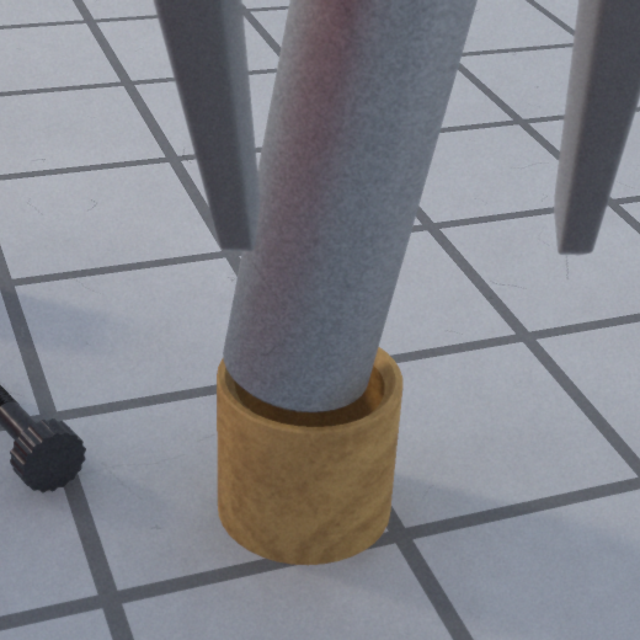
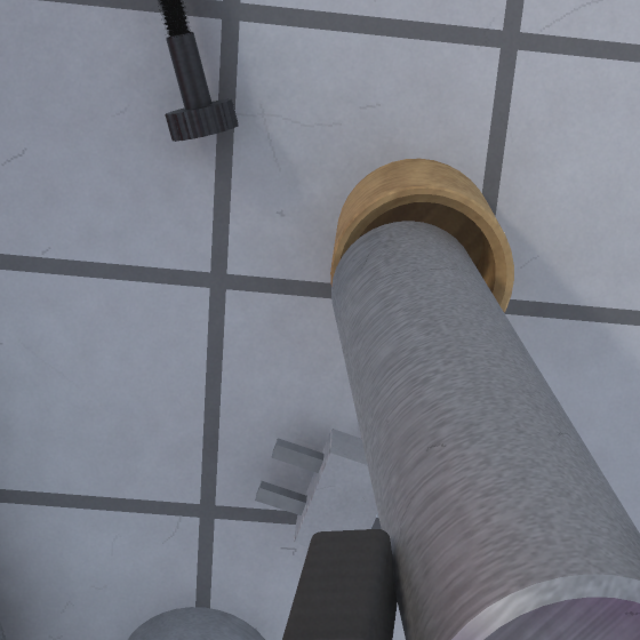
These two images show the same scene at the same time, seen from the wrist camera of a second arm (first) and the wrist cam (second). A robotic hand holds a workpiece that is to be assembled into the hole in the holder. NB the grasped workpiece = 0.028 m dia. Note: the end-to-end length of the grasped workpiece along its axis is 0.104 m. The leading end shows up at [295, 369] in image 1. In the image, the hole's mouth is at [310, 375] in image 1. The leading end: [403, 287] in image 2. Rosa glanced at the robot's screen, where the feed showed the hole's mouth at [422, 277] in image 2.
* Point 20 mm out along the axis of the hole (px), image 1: [314, 285]
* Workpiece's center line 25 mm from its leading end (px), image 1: [321, 258]
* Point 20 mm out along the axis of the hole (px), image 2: [428, 308]
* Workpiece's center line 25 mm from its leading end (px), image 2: [426, 344]
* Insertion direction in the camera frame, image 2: [-0.03, -0.30, 0.95]
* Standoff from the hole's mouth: 3.1 mm
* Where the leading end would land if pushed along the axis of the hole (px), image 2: [402, 283]
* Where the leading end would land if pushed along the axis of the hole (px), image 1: [294, 383]
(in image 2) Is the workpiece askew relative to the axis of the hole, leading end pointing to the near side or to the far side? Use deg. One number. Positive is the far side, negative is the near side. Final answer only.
-6.8
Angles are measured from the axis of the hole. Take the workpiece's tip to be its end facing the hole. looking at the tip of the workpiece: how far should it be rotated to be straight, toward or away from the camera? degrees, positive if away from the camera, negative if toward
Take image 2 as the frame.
+6.8°
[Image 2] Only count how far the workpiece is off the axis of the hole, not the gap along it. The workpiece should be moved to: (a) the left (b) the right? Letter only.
b
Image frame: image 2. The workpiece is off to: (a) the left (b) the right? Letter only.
a
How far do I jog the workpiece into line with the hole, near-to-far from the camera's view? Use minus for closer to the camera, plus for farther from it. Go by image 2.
-0.6 mm
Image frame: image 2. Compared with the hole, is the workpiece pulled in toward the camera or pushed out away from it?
Pushed out
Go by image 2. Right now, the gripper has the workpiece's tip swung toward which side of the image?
Left
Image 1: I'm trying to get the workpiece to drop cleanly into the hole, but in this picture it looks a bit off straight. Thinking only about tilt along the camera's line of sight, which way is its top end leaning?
Toward the camera
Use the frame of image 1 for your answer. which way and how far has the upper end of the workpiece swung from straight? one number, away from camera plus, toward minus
-2.1°
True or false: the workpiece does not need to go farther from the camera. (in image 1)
False
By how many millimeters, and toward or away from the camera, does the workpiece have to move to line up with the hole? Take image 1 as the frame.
2.8 mm away from the camera.
